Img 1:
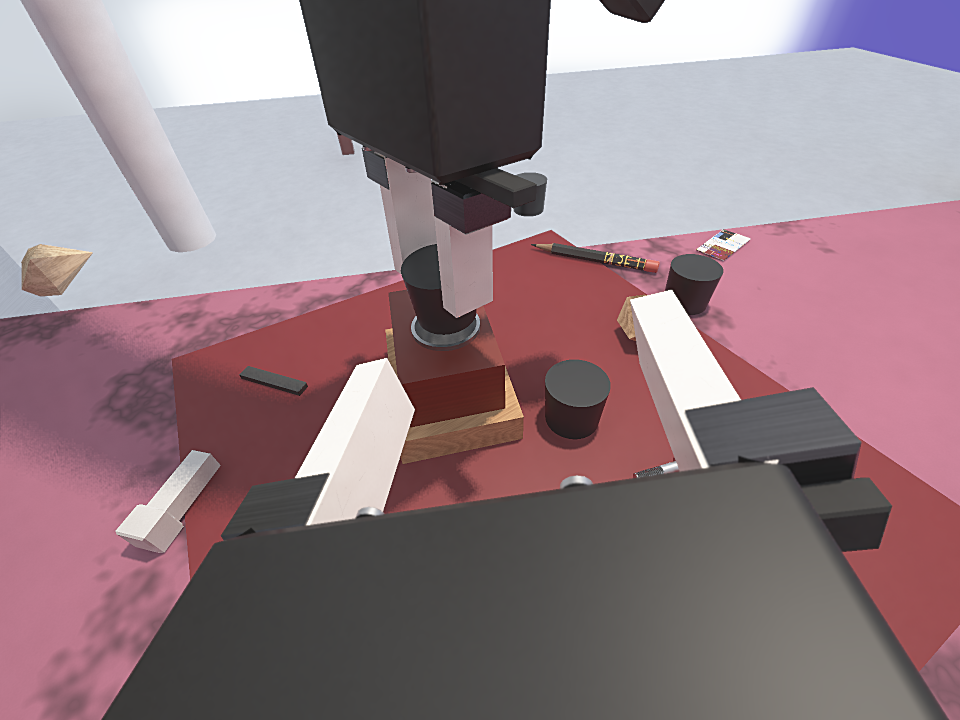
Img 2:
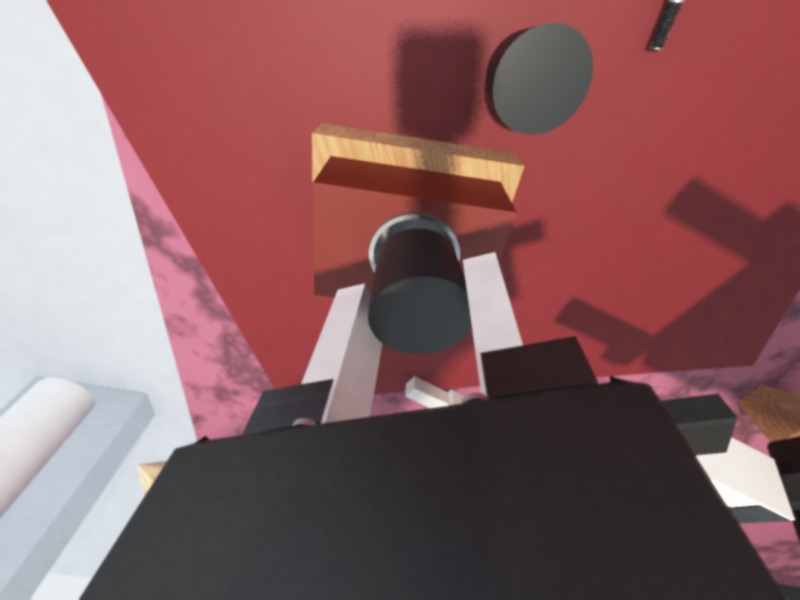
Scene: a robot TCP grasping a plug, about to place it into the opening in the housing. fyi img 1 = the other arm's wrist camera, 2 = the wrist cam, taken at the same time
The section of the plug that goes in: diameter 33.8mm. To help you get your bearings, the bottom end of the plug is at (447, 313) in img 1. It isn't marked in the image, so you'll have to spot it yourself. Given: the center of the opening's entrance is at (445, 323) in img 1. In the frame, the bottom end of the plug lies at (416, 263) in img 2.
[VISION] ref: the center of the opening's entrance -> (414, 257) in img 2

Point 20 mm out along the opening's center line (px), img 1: (441, 293)
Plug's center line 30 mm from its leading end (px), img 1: (438, 268)
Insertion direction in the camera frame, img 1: [0.04, 0.71, 0.71]
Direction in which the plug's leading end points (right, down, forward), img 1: [0.08, 0.64, 0.76]
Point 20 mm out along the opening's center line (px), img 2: (413, 284)
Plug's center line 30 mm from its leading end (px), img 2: (421, 315)
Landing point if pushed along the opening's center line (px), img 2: (416, 254)
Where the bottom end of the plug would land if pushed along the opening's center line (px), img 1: (448, 324)
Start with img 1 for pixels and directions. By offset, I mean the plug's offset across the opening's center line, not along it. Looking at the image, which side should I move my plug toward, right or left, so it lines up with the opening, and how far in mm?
Left, 1.6 mm
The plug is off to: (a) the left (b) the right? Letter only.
b
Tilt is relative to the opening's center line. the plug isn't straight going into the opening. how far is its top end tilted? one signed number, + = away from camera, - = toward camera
-4.2°
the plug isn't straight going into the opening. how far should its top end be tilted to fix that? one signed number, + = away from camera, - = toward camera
+4.2°
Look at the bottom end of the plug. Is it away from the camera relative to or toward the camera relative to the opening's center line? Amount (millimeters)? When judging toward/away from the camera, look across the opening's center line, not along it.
Toward, 0.6 mm
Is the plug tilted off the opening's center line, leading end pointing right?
Yes
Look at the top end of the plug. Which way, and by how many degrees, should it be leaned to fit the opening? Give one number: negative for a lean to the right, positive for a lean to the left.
-3.0°
